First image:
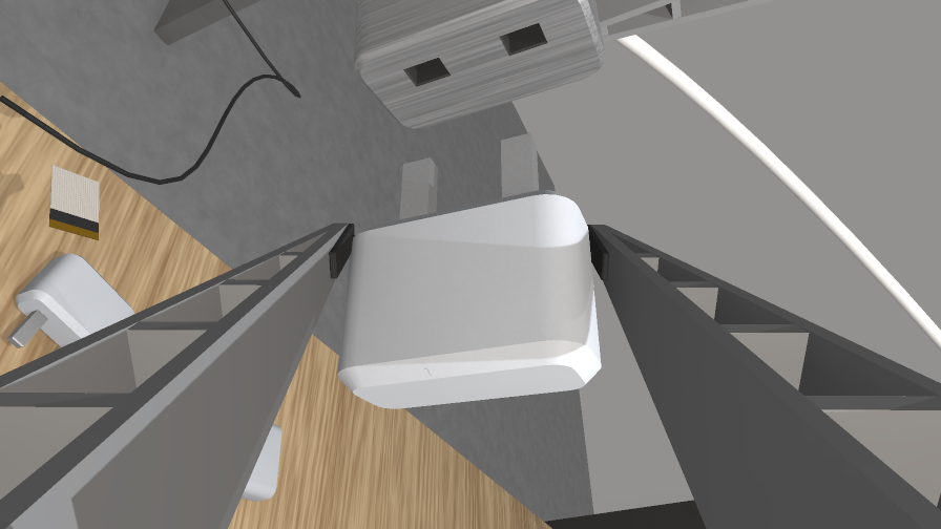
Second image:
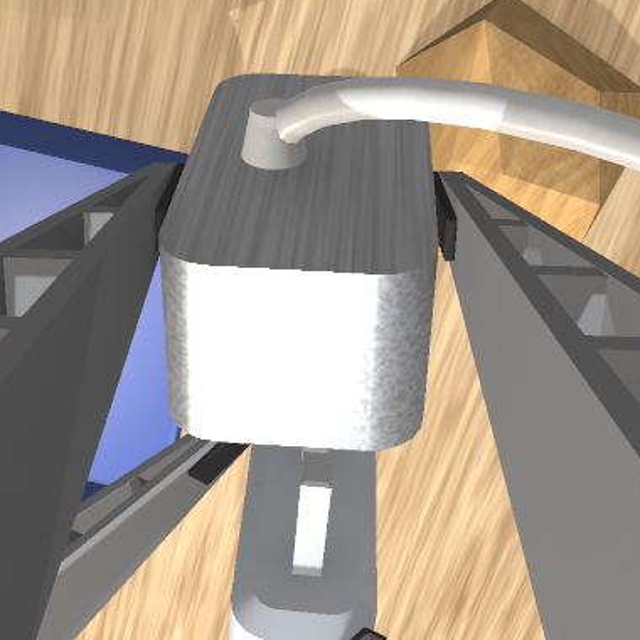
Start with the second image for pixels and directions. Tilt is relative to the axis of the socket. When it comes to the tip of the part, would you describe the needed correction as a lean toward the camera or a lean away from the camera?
Away

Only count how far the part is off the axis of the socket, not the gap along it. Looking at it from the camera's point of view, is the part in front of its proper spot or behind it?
behind

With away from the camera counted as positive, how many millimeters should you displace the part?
-5 mm

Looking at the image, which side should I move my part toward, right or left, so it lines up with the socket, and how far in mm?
Left, 7 mm

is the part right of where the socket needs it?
yes

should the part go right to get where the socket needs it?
no

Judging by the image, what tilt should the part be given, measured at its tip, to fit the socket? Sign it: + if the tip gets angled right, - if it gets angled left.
-3°
